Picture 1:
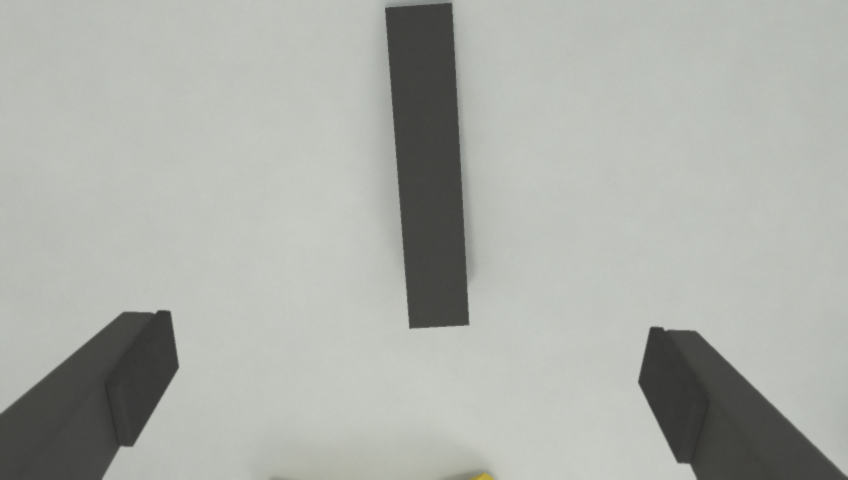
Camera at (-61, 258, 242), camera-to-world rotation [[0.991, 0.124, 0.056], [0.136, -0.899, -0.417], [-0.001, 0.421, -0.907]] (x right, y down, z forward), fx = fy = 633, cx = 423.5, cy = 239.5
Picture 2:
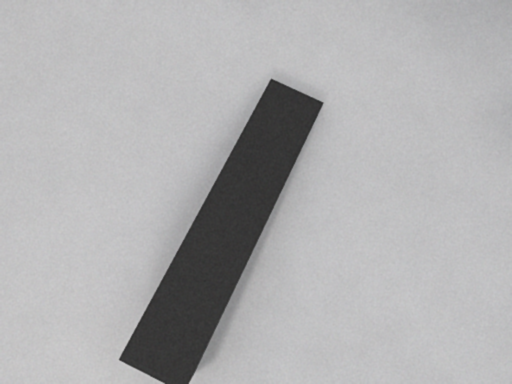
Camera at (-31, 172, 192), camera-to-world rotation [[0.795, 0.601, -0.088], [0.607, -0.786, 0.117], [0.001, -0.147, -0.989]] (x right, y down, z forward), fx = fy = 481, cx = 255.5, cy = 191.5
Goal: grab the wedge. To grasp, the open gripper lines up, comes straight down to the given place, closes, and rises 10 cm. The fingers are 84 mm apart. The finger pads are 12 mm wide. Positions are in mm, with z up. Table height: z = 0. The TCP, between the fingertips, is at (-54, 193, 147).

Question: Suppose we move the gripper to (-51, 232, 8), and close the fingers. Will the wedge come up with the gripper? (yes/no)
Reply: no
